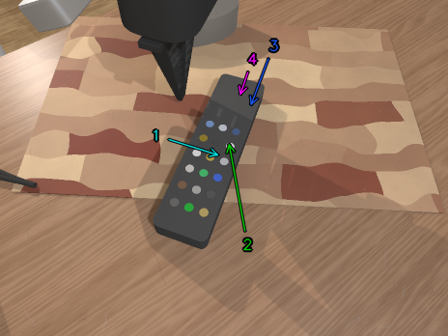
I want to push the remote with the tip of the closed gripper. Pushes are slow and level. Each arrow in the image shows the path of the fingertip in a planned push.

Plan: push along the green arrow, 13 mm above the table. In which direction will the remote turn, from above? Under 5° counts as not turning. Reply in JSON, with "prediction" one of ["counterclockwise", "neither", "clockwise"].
{"prediction": "neither"}
